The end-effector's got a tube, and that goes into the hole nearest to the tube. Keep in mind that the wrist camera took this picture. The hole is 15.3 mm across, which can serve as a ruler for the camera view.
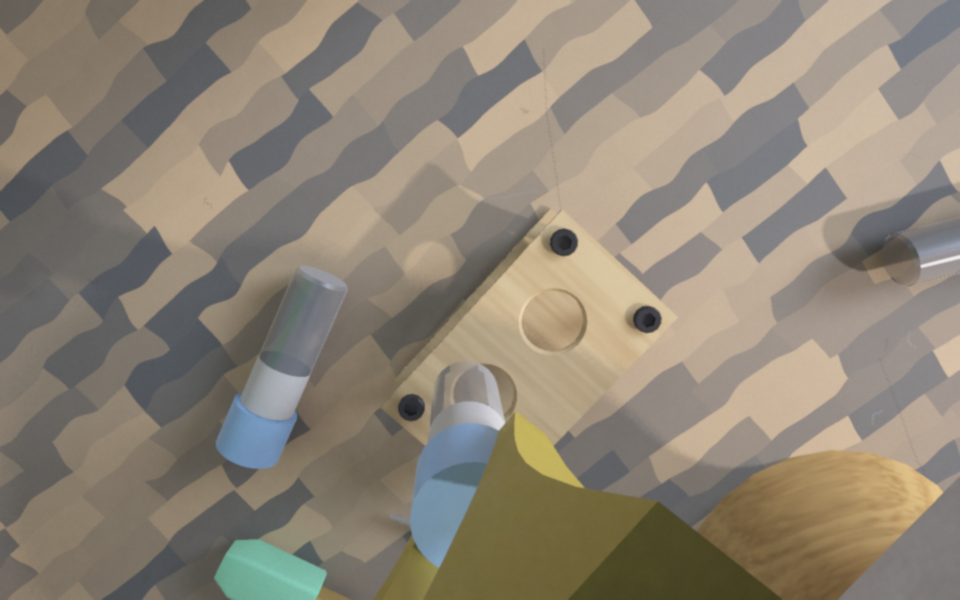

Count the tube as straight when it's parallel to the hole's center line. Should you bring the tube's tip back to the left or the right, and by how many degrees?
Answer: The right, 2.5°
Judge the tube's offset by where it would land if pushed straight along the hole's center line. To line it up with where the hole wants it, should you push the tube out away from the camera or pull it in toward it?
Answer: Push out
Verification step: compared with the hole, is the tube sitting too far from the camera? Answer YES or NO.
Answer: NO
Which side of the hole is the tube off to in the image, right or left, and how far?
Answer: Left, 4.3 mm
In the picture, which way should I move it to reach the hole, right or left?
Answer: right
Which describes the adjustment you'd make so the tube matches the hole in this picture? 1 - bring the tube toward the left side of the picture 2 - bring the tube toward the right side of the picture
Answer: 2
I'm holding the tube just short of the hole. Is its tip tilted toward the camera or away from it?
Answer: Toward the camera.
